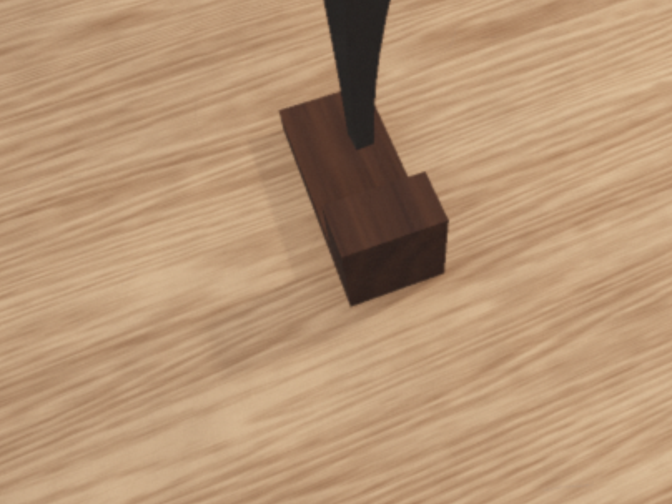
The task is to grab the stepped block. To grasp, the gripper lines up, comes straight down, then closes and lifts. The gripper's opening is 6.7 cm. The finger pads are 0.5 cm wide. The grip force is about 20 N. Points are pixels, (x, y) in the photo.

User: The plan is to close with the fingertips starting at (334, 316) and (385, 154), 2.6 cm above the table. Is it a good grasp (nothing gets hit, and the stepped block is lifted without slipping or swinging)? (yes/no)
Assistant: yes
